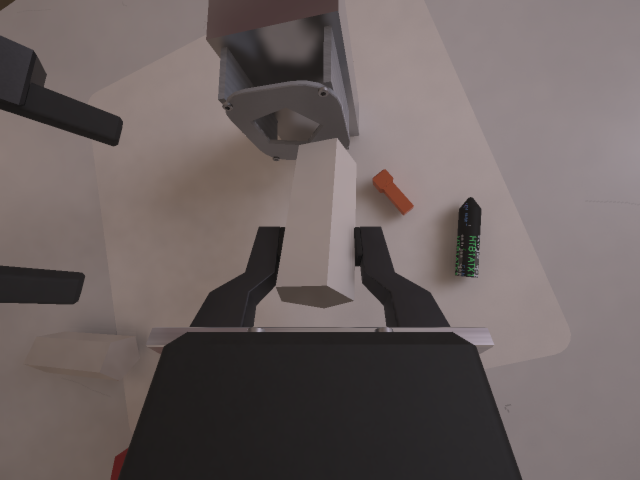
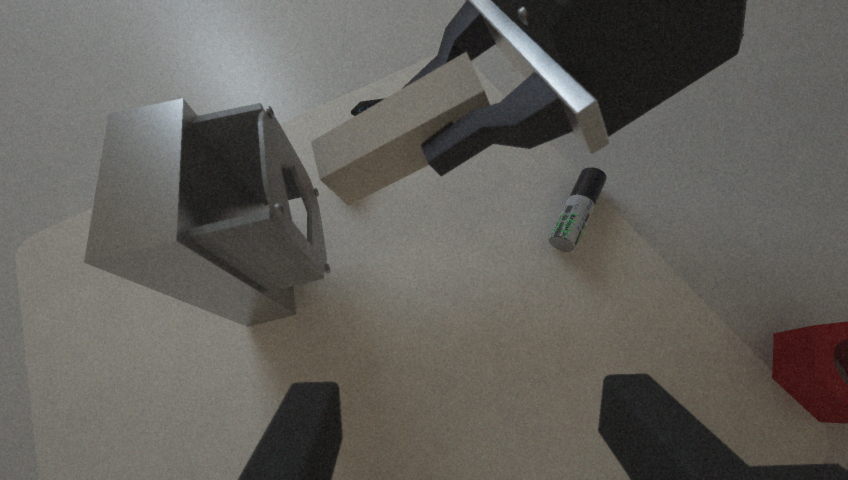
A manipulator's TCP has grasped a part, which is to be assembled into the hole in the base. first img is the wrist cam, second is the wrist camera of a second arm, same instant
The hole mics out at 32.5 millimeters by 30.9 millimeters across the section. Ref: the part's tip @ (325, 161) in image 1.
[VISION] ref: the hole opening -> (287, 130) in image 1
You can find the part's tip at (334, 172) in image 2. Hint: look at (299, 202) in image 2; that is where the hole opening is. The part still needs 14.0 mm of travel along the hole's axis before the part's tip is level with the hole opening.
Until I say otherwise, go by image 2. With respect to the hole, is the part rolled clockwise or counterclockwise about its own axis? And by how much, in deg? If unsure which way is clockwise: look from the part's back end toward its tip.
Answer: Clockwise, 13°
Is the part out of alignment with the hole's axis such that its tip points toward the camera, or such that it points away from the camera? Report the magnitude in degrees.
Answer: Away, 17°
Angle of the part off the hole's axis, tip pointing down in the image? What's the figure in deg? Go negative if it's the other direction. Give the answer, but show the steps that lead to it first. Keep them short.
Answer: Tip at (334, 172)
50 mm back along its center line: (434, 118)
If it were straight, that would be at (443, 147)
The difference has a component of 28.3 px up in the image
At about 2.42 px/mm, that's 28.3 / 2.42 = 11.7 mm
Its back end leans asin(11.7 / 50) = 14° that way, so its tip points down in the image
=> 14
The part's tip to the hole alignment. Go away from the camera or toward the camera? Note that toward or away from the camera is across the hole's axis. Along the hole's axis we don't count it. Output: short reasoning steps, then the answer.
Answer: Image 2: tip at (334, 172), hole at (299, 202)
Image 1: tip at (325, 161), hole at (287, 130)
Let g be the gap along the axis, d the offset away from image 2's camera, and s the offset downward in image 2
s ≈ -8.5 mm
In image 2 it looks 17.6 mm out along the axis: 0.97 g + 0.23 d + 0.01 s = 17.6
In image 1 it looks 19.4 mm across the axis (right is positive): 0.84 d - 0.54 s = 19.4
Solving: g = 14.1 mm, d = 17.6 mm
=> Toward
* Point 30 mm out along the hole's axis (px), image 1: (286, 188)
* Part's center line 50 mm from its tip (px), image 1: (317, 248)
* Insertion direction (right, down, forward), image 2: [-0.97, 0.24, -0.08]
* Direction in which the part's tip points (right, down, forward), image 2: [-0.88, 0.39, 0.26]
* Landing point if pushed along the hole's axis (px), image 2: (302, 179)
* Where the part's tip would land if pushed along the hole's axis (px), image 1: (325, 135)
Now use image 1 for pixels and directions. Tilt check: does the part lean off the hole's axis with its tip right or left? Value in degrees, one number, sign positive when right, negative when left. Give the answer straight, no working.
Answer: 5
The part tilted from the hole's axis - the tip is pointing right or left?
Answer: Right
